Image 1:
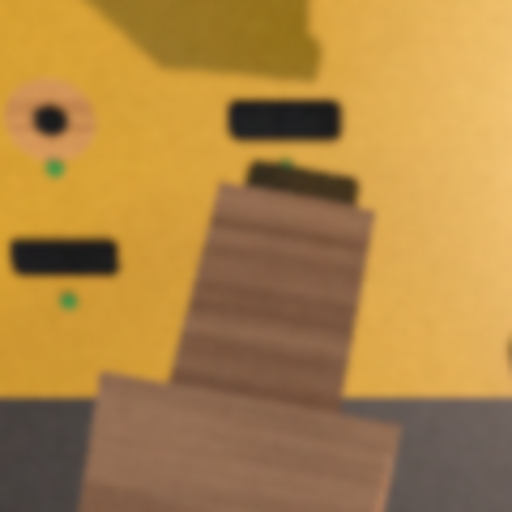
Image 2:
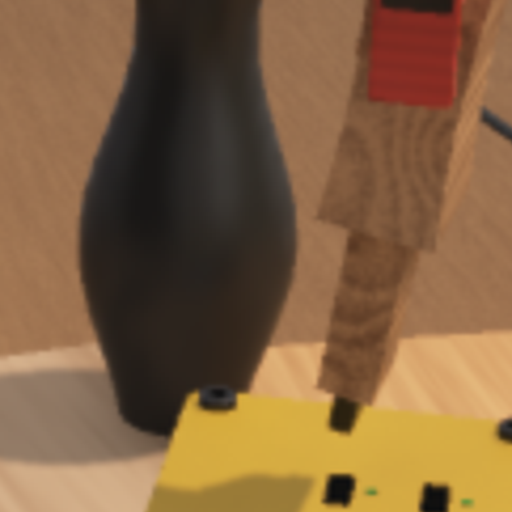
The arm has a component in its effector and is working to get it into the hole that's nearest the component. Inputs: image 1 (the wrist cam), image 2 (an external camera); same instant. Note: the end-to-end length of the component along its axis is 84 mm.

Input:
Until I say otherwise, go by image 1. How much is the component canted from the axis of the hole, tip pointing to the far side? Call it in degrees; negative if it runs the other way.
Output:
-8

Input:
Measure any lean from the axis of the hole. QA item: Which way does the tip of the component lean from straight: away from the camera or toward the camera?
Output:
The tip leans 8° toward the camera.

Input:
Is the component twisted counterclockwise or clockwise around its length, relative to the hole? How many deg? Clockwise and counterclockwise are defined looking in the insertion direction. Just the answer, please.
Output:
Clockwise, 8 degrees

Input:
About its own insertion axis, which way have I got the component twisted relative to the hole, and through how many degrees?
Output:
Clockwise, through 8 degrees.

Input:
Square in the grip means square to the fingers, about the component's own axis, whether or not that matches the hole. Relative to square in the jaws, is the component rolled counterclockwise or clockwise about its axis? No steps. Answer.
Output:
Clockwise

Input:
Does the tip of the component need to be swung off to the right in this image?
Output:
No.
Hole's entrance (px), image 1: [284, 120]
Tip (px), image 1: [303, 184]
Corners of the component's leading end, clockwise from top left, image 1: [251, 157], [359, 177], [354, 210], [247, 190]
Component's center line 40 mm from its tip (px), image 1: [238, 482]
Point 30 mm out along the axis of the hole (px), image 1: [276, 285]
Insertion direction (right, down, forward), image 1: [0.00, -0.66, 0.75]
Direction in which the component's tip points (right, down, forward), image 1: [0.12, -0.75, 0.65]
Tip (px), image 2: [346, 416]
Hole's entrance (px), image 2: [339, 489]
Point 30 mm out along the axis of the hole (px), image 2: [352, 320]
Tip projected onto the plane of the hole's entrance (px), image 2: [341, 484]
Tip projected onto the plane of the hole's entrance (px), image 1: [305, 121]

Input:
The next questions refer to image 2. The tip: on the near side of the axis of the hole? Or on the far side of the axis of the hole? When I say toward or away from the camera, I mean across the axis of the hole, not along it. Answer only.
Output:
Far side

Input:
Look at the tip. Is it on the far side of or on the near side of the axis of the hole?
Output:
Far side
